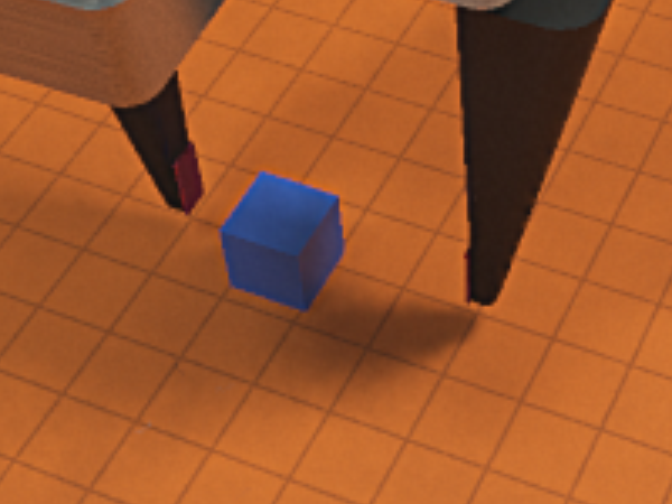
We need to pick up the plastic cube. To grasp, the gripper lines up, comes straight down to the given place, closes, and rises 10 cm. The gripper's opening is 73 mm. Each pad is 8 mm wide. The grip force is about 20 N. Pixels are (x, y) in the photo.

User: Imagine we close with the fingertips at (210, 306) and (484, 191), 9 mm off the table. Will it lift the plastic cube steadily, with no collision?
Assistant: No
